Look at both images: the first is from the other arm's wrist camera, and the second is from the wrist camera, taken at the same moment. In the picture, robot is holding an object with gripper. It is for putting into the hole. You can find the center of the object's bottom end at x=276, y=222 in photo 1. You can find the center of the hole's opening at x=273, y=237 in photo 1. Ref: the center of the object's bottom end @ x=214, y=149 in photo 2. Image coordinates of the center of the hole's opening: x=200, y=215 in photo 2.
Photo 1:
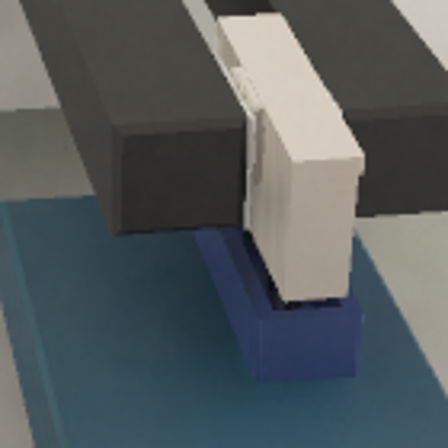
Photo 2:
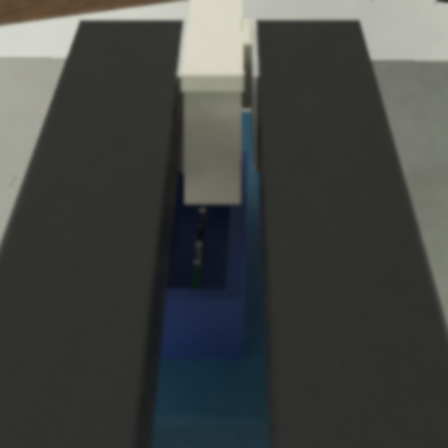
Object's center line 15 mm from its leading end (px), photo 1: x=285, y=96
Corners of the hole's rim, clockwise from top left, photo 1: x=212, y=174, x=273, y=171, x=342, y=306, x=273, y=311
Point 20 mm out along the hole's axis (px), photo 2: x=199, y=68
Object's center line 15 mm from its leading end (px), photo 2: x=214, y=41
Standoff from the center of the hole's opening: 0.56 cm
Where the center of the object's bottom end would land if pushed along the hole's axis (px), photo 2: x=214, y=188
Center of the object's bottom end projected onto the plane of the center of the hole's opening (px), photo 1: x=274, y=268
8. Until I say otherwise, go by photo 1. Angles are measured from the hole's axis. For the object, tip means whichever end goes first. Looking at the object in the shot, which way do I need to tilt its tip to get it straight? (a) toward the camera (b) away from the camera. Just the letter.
a
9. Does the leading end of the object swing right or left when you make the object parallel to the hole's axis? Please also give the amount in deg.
Right, 1 degree
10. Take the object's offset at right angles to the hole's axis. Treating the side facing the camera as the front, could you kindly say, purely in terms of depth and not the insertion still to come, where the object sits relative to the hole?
In front of it
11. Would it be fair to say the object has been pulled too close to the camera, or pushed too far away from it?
pulled
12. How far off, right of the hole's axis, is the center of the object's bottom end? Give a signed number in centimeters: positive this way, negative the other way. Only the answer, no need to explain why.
0.03
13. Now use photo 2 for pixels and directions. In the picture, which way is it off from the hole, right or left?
right
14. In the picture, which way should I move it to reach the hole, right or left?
left
